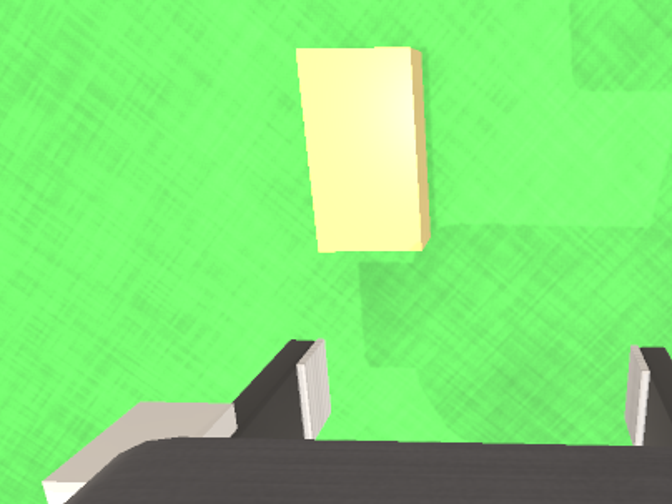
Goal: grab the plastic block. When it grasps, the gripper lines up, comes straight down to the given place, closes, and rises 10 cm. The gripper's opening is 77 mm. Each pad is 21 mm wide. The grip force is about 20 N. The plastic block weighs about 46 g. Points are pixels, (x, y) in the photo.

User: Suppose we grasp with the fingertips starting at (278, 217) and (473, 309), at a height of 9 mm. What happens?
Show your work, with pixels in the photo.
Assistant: Way in: clear.
The fingers overlap it by 13 mm from their tips.
They meet a corner or a slope.
That's too steep for friction to hold.
Answer: It slips out as the fingers close.
